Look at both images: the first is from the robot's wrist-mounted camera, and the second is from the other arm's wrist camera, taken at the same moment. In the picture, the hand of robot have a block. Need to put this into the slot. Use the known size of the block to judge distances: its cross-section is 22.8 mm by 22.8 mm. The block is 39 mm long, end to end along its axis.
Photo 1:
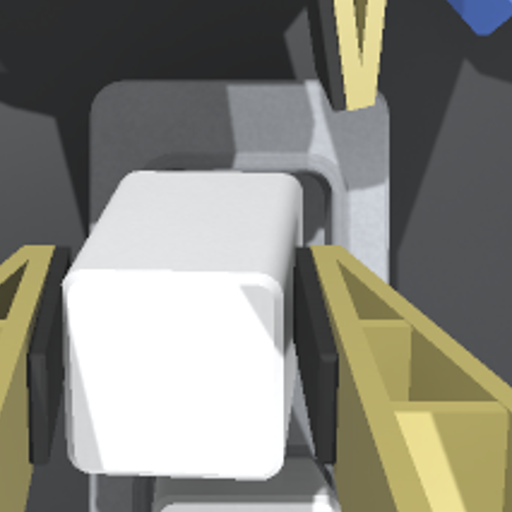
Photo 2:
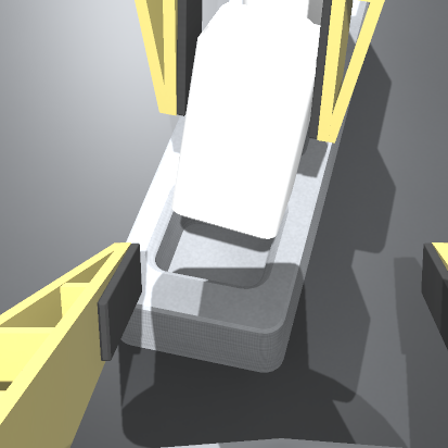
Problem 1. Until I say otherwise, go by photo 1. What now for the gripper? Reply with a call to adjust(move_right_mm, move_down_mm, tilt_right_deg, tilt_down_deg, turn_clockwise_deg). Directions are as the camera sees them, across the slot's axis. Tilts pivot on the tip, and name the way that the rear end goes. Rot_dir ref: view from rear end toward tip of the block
adjust(4.0, 0.6, 7, -18, 0)
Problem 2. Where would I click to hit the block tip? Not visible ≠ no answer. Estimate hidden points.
[212, 257]
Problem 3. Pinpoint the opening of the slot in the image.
[240, 261]
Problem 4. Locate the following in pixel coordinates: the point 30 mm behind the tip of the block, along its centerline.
[182, 345]
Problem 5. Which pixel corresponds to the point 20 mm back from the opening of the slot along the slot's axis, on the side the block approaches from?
[246, 263]
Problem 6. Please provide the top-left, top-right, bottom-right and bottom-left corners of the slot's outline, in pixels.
[147, 167], [334, 167], [334, 355], [147, 355]
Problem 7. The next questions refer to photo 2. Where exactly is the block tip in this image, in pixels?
[233, 201]
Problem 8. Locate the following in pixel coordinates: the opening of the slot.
[218, 230]
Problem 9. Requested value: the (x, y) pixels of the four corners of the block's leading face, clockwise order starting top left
[200, 165], [288, 190], [270, 241], [173, 213]
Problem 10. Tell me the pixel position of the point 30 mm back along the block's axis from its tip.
[259, 76]
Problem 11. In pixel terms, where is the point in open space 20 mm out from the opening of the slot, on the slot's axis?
[214, 171]
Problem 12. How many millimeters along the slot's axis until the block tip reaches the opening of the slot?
12.0 mm
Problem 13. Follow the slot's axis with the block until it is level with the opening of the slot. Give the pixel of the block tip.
[234, 235]
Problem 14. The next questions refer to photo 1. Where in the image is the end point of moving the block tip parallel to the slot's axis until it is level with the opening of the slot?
[210, 257]
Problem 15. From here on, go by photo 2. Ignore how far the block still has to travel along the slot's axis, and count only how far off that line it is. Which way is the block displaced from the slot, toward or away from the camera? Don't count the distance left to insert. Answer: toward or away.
toward
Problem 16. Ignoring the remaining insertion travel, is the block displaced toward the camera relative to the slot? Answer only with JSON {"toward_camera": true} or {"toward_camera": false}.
{"toward_camera": true}
